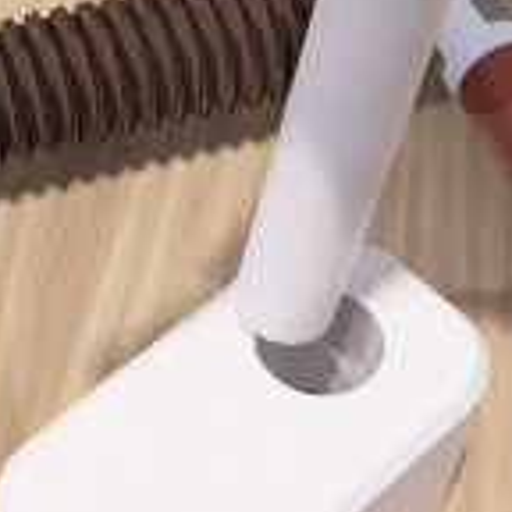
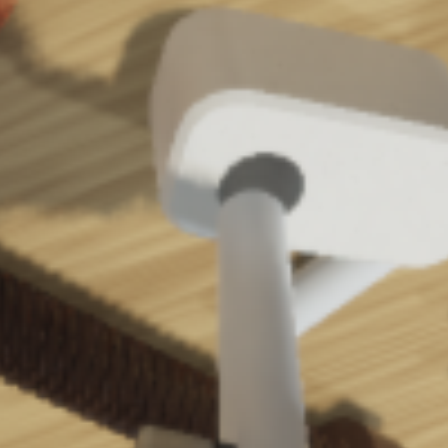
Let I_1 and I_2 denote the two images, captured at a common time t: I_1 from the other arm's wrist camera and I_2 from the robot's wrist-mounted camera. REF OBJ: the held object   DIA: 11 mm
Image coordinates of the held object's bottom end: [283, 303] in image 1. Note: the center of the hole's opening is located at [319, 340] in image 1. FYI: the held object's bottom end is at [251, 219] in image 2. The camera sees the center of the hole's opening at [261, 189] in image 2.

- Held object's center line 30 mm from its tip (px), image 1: [351, 99]
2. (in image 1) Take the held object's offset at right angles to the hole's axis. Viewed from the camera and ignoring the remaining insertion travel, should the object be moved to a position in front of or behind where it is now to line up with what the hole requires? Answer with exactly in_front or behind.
in_front
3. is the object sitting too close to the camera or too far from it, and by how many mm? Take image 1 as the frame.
too far from the camera, 3 mm
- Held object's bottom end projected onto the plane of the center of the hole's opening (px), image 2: [250, 216]
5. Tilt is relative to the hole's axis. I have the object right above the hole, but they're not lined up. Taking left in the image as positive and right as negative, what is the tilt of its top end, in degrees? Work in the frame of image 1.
-6°
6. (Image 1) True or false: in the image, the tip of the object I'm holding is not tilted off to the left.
False
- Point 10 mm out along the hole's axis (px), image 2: [271, 227]
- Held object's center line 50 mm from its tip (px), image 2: [263, 440]
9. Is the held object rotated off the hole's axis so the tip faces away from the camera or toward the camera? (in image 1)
Toward
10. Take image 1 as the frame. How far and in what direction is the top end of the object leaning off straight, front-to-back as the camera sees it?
5° away from the camera
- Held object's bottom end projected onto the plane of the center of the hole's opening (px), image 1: [282, 308]
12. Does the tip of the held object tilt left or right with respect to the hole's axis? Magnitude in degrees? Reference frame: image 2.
Right, 5°
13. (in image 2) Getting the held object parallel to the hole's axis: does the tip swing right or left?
Left
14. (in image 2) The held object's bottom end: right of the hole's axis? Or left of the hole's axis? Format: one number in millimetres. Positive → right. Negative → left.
-3
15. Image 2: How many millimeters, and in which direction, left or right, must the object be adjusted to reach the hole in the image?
3 mm, right
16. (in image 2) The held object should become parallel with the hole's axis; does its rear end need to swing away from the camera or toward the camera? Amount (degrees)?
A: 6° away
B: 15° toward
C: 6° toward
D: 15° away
A
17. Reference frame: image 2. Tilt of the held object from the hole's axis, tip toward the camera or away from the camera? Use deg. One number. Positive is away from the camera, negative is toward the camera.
6
